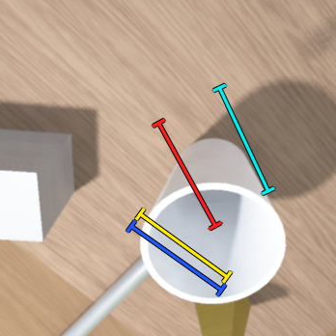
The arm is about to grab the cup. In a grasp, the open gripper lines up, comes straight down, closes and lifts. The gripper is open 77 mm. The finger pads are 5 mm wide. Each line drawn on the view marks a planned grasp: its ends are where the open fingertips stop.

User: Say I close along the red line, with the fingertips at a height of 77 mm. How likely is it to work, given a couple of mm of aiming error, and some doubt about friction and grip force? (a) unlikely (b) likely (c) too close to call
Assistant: b
